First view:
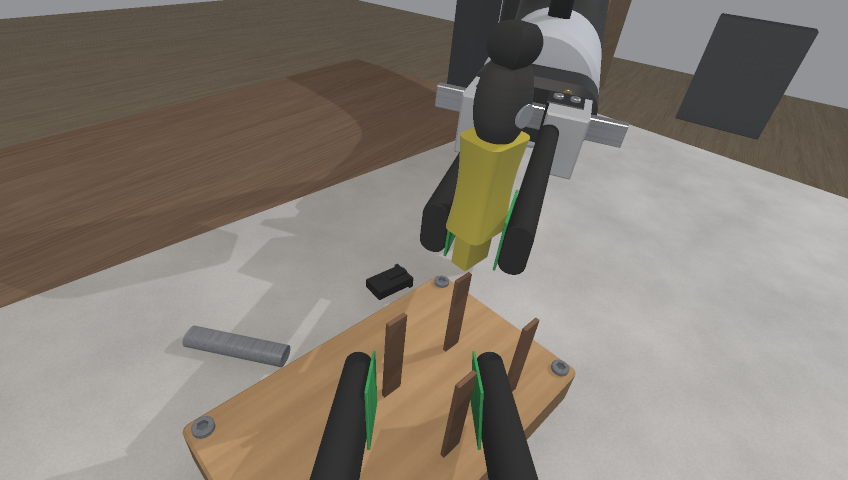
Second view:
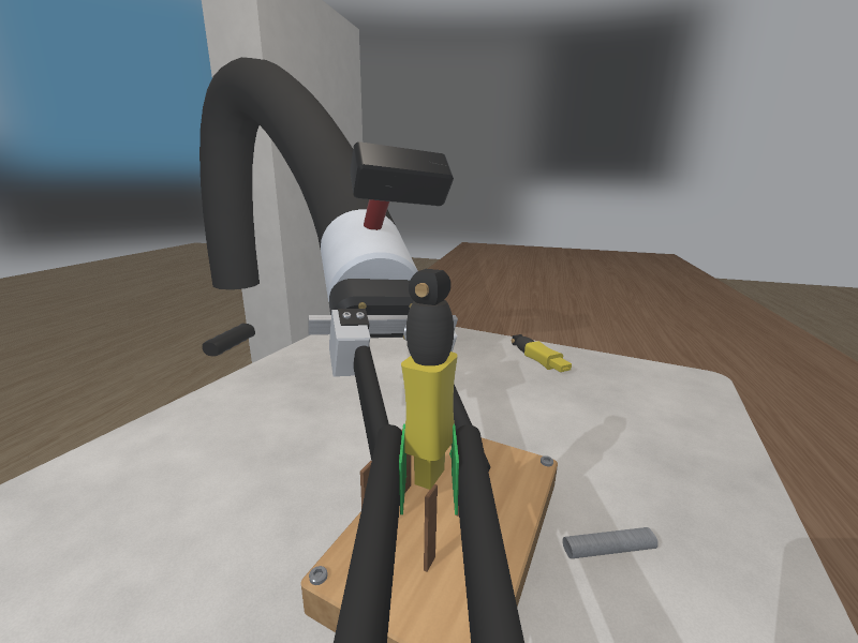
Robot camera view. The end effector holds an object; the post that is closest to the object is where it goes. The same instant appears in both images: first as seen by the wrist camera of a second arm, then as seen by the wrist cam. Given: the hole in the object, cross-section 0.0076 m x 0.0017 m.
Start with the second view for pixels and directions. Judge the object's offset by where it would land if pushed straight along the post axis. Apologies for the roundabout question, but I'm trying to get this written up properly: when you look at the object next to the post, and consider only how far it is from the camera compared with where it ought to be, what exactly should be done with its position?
Move it farther from the camera

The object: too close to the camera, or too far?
Too close

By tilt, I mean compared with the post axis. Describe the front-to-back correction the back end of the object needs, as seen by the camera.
Leaning toward the camera

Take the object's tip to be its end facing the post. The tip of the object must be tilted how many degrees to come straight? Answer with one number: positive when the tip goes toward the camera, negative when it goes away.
-2°

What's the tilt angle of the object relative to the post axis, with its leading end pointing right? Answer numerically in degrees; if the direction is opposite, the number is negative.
1

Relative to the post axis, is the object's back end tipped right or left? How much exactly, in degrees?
left, 1 deg

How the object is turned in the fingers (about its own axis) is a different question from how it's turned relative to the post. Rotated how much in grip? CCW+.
-26°

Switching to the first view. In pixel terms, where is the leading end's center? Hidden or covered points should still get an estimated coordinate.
(469, 259)

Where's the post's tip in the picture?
(463, 276)

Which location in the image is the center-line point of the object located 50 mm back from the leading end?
(498, 121)

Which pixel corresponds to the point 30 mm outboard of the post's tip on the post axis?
(477, 203)

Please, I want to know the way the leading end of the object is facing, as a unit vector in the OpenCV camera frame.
[-0.10, 0.78, 0.62]

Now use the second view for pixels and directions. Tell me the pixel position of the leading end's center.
(429, 477)

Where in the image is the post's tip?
(431, 489)

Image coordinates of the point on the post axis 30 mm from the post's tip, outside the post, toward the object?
(433, 419)

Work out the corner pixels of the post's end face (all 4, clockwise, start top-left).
(433, 482), (437, 484), (428, 497), (424, 495)

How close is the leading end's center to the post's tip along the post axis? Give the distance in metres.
0.0068 m

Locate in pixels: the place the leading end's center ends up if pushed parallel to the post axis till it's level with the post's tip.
(429, 492)

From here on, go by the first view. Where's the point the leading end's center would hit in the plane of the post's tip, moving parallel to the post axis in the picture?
(466, 274)

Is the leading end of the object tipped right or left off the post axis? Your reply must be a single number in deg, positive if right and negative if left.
-1
